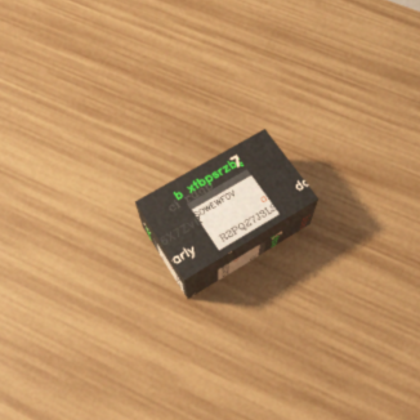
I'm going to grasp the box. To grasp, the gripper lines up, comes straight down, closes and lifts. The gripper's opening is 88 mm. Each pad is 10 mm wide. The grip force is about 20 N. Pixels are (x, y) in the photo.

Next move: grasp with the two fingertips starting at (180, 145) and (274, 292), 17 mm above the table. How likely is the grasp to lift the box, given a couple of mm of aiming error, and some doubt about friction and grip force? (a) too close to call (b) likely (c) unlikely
b
